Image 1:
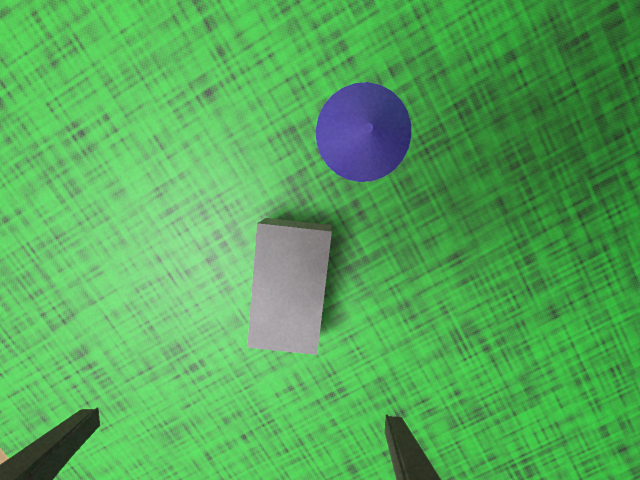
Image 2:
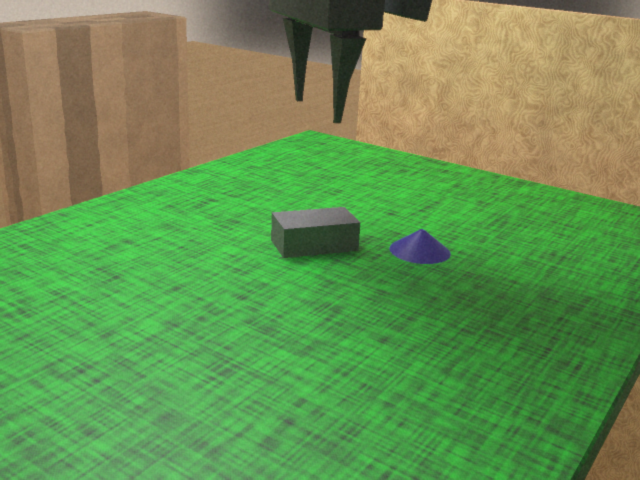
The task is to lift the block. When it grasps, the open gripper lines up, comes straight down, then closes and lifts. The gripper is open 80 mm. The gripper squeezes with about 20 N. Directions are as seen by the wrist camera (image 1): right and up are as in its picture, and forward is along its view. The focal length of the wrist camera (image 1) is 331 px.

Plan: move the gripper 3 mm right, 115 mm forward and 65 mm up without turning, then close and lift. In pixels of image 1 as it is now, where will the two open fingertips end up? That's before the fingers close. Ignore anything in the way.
(225, 215) and (353, 218)

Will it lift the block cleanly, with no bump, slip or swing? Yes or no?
No
